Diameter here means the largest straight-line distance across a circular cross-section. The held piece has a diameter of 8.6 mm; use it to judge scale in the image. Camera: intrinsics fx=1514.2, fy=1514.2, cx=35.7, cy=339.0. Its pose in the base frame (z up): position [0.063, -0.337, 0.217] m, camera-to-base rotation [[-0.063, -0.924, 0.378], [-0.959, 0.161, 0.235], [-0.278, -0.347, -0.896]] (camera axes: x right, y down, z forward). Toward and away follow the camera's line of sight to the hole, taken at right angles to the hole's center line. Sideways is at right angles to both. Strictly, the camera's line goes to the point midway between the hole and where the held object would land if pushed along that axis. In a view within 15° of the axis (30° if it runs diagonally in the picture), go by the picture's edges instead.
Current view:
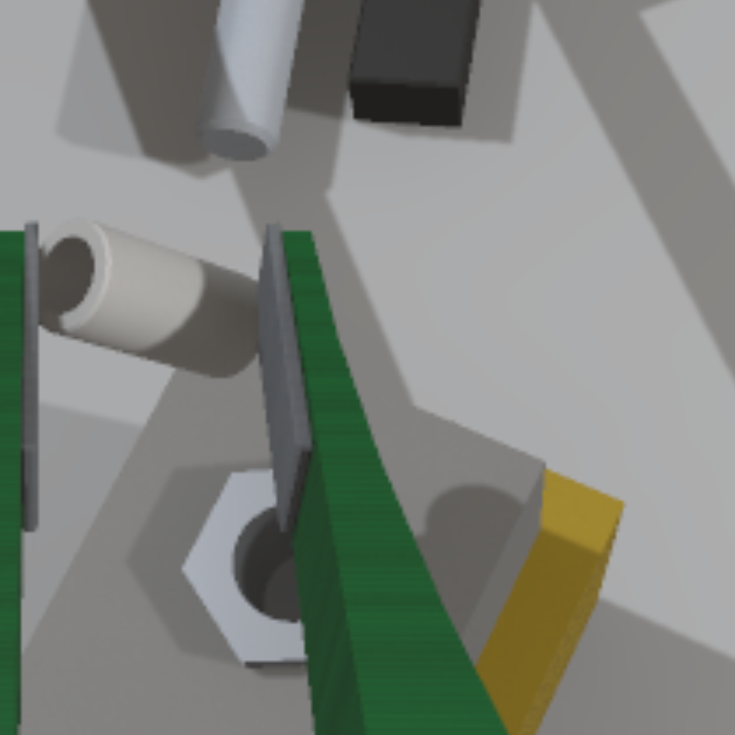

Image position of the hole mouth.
(292, 561)
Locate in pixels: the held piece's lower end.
(226, 325)
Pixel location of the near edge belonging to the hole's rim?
(319, 616)
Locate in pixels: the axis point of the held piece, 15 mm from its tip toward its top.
(91, 283)
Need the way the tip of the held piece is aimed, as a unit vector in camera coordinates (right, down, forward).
[0.74, 0.20, 0.65]
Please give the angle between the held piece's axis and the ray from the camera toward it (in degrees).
43°
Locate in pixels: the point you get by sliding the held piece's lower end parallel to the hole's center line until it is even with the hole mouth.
(275, 431)
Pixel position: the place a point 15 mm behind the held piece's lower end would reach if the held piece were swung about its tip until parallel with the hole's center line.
(190, 249)
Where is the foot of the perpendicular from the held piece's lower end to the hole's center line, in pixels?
(244, 480)
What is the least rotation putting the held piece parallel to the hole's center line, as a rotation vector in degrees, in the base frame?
[31, 1, 0]
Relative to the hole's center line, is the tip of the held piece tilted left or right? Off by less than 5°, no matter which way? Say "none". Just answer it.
Right
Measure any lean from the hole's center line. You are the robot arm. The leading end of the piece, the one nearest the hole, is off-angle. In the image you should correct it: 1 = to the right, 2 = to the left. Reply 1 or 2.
2
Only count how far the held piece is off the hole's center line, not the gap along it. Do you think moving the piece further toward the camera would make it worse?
No
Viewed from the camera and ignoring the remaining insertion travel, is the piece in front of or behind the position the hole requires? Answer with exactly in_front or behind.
behind
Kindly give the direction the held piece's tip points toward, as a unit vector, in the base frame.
[0.01, -0.52, -0.85]
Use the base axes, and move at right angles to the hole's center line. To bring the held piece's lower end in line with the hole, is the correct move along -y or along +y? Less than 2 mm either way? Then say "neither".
neither
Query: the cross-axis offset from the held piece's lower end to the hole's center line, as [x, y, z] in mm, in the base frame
[-12.8, 0.0, 0.0]
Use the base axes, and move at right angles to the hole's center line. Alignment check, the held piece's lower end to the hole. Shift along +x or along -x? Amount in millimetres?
-x, 13 mm
